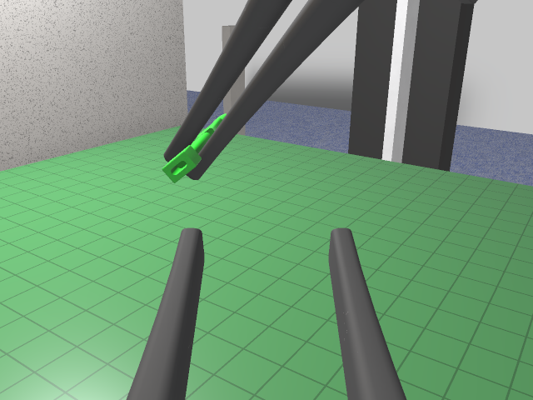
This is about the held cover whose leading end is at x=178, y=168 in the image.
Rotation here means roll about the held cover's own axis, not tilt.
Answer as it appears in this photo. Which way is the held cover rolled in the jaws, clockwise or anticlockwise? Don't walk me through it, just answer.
clockwise
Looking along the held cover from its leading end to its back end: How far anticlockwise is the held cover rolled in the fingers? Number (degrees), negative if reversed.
-14
